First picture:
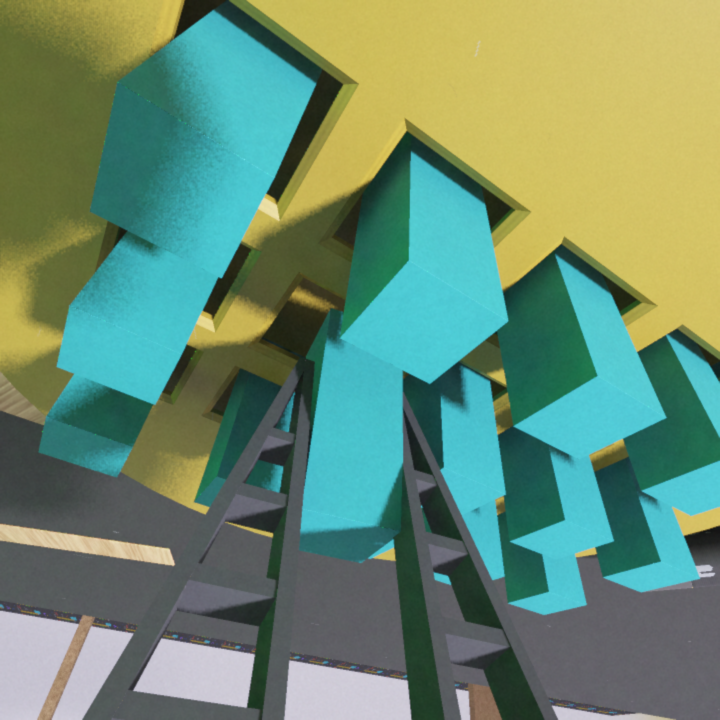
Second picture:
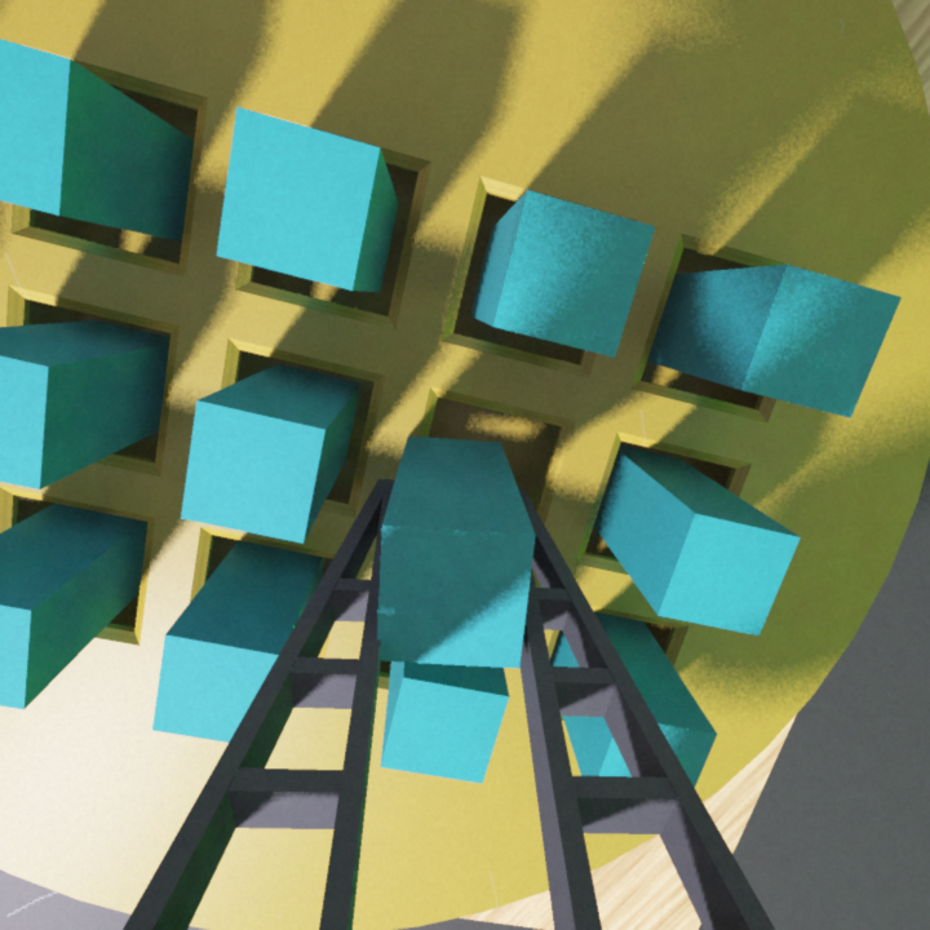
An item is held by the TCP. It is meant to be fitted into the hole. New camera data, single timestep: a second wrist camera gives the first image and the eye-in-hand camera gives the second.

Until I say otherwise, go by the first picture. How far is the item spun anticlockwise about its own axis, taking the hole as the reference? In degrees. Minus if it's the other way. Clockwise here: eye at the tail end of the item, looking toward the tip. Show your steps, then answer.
Across its tip, its midline runs from (317,333) to (385,355)
Matched to the hole, that would run from (320,329) to (382,359)
So it's rolled about 9° anticlockwise
Answer: 9
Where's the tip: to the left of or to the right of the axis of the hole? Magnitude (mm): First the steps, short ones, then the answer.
Tip at (352,344), hole at (324,339)
Gap along the axis ≈ 0.4 mm
Pushed straight in, it lands at (352,343)
Its miss has a component of 28.4 px to the right
Scale that way ≈ 4.83 px/mm
Offset = 28.4 / 4.83 = 5.9 mm
Answer: 5.9 mm right
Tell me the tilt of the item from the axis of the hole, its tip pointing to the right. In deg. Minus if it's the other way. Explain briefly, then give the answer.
Tip at (352,344)
30 mm back along its center line: (340,476)
If it were straight, that would be at (335,474)
The difference has a component of 5.0 px to the right
At about 6.11 px/mm, that's 5.0 / 6.11 = 0.8 mm
Its tail end leans asin(0.8 / 30) = 2° that way, so its tip points to the left
Answer: -2
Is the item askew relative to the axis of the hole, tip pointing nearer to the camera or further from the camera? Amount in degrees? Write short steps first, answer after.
Tip at (352,344)
30 mm back along its center line: (340,476)
If it were straight, that would be at (335,474)
The difference has a component of 1.1 px further from the camera
At about 3.02 px/mm, that's 1.1 / 3.02 = 0.4 mm
Its tail end leans asin(0.4 / 30) = 1° that way, so its tip points nearer to the camera
Answer: 1 degree nearer
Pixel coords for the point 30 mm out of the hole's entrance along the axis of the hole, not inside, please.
(300,468)
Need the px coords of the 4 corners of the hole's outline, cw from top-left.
(302,281), (396,332), (342,386), (257,346)
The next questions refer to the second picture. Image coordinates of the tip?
(451,483)
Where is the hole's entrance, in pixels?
(485,474)
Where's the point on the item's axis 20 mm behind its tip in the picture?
(452,527)
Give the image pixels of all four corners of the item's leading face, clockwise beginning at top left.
(407,435), (500,442), (492,529), (402,523)
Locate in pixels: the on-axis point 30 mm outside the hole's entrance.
(507,546)
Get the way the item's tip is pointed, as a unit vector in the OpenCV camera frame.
[-0.03, -0.26, 0.96]
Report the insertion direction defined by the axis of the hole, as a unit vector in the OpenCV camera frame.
[-0.06, -0.27, 0.96]
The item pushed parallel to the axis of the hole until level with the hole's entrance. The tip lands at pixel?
(451,482)
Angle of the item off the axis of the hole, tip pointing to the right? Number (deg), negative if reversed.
2
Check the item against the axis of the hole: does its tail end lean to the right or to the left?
left
